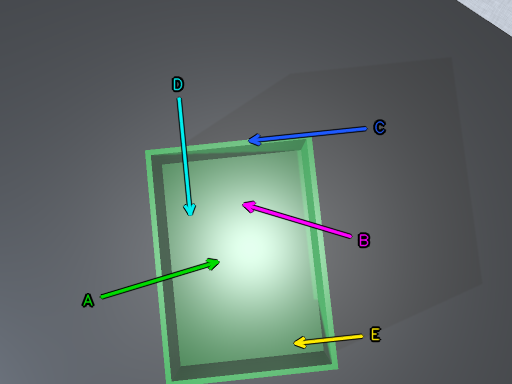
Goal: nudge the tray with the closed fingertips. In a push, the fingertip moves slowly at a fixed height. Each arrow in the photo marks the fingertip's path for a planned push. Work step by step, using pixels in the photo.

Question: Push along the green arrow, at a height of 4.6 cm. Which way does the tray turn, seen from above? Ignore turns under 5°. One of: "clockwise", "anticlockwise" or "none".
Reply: Center of mass: (241, 256)
Path: (101, 296) to (216, 262)
Looking along the push, its line passes 0.2 cm left of the center of mass.
That leaves almost no lever to turn it.
Answer: none
